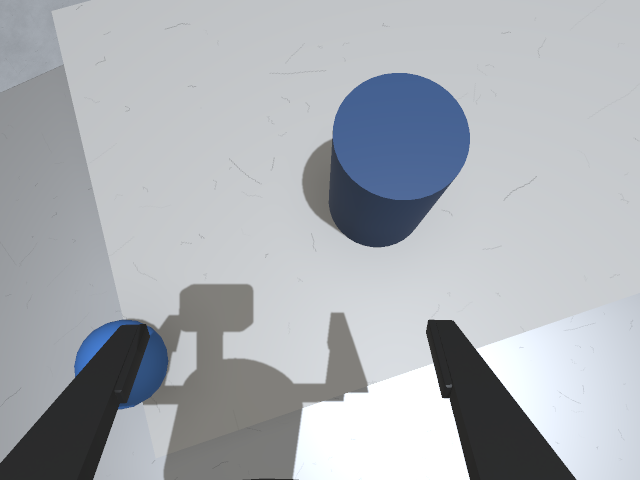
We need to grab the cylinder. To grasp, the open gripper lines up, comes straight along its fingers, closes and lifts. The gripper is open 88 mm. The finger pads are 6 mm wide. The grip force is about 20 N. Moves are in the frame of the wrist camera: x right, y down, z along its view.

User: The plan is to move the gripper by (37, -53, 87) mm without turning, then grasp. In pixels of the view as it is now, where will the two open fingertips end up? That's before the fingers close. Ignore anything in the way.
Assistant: (285, 189) and (462, 186)

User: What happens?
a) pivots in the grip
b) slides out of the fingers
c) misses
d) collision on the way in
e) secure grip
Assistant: b
